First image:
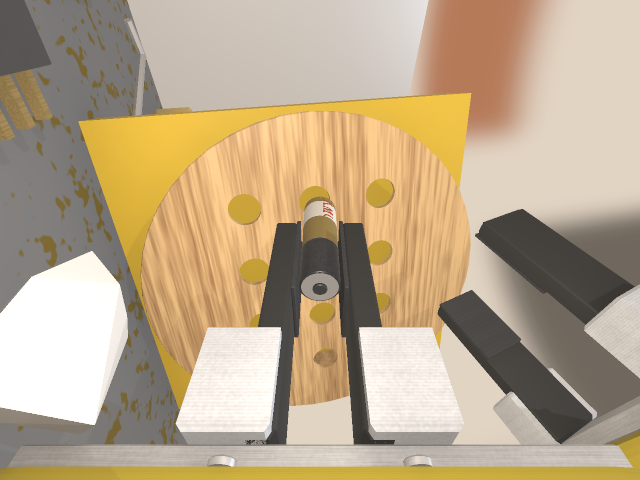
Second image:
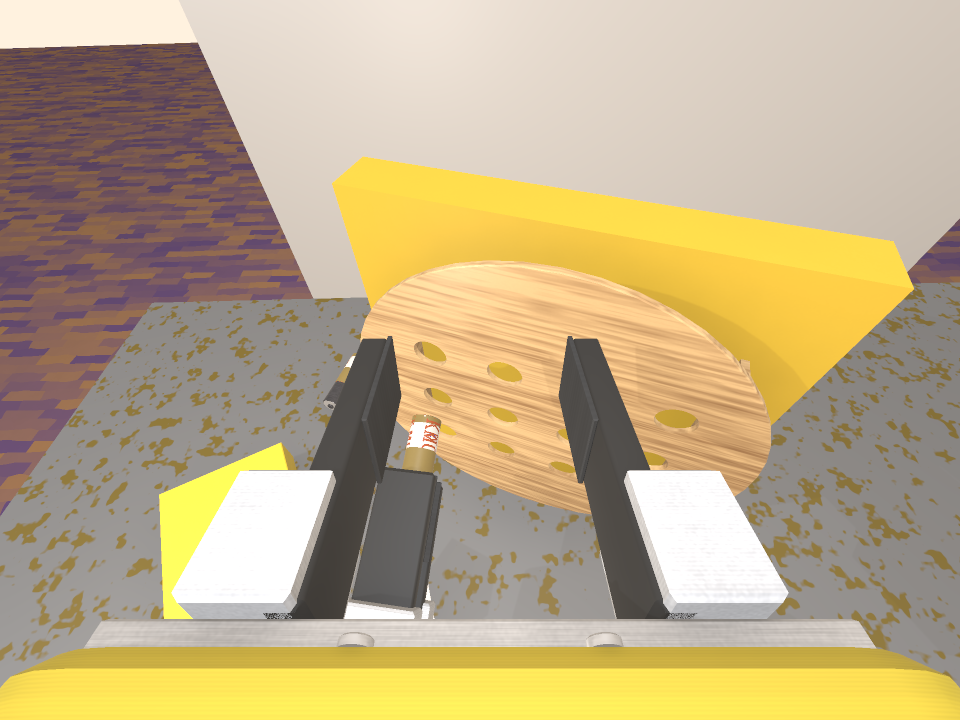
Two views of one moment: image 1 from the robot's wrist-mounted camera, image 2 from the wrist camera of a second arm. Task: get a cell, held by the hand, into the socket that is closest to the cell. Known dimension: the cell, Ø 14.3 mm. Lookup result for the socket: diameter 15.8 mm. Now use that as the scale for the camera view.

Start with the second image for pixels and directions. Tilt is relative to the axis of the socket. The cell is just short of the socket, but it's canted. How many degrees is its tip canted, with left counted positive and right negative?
+16°
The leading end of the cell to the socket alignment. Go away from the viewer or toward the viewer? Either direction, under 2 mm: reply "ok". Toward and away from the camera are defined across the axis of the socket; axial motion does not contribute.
ok
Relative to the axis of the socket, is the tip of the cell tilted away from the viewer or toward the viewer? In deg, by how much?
Toward, 7°
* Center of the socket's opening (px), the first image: (314, 201)
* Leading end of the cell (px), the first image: (319, 209)
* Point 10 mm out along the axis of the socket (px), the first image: (318, 207)
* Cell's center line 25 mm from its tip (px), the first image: (319, 242)
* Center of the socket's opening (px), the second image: (437, 397)
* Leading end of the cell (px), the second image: (427, 418)
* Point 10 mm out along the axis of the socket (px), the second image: (429, 413)
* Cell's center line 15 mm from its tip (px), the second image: (421, 449)
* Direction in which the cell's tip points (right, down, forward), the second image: [0.12, -0.89, 0.44]
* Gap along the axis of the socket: 13.2 mm
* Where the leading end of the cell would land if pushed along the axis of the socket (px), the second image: (437, 397)
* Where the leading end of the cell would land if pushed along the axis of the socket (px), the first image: (314, 201)
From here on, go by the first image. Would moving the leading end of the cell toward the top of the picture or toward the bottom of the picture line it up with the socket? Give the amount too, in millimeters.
0.0 mm
